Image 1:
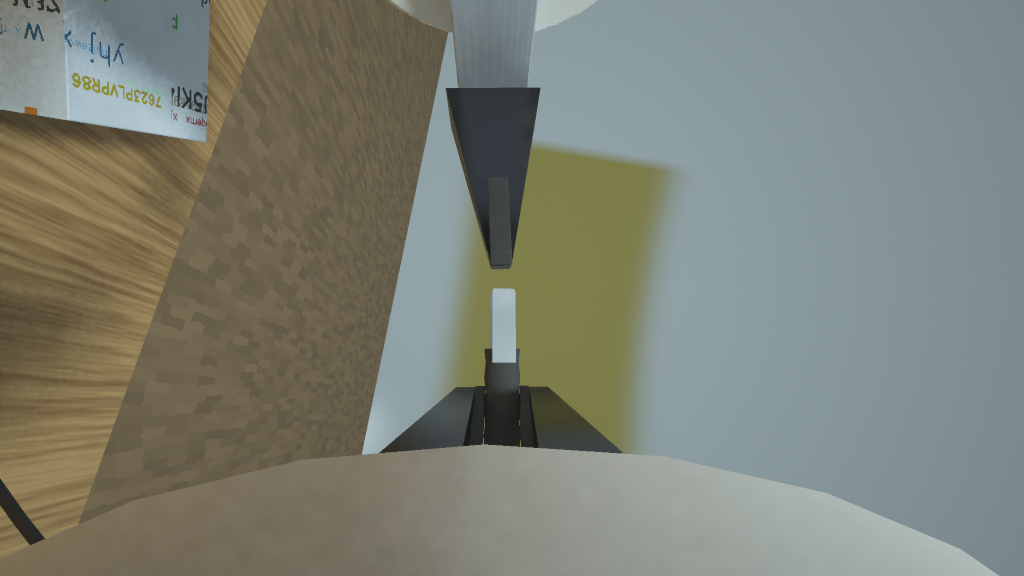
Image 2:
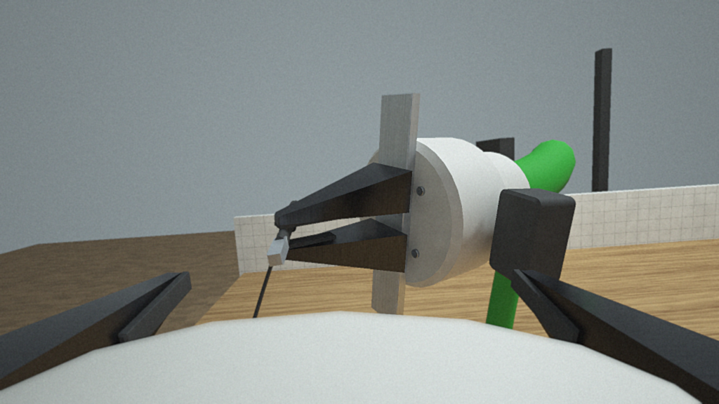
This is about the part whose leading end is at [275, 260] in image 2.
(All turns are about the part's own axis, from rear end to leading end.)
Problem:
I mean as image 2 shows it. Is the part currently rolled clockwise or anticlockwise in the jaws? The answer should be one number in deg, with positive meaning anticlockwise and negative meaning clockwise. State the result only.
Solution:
10

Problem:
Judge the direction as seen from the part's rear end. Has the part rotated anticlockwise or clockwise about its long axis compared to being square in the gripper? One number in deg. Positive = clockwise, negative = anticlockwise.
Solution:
10

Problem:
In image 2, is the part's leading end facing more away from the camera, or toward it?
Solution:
toward
